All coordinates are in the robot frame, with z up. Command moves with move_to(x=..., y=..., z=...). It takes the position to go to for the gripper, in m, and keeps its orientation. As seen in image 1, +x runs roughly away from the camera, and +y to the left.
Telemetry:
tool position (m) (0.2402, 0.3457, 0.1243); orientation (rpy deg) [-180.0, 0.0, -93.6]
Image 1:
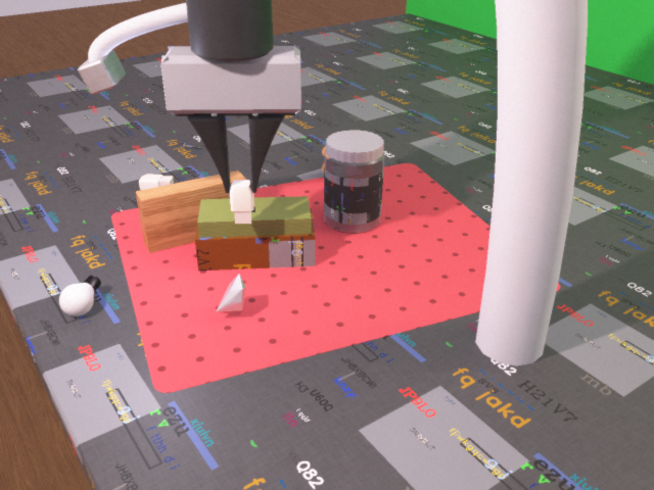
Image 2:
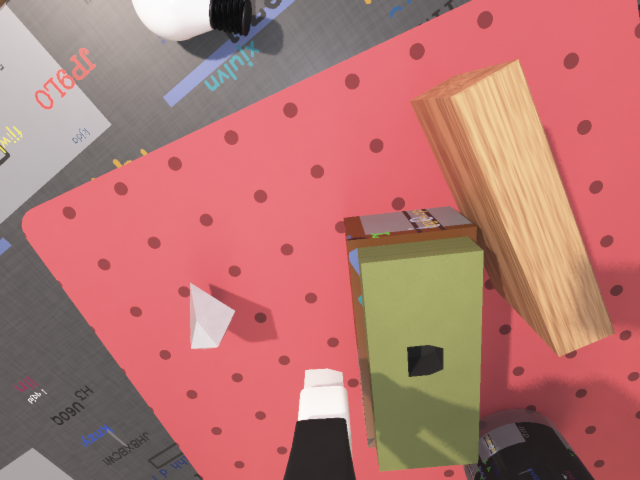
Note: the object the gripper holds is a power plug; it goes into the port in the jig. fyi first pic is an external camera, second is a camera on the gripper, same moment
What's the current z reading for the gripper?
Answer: 0.1243
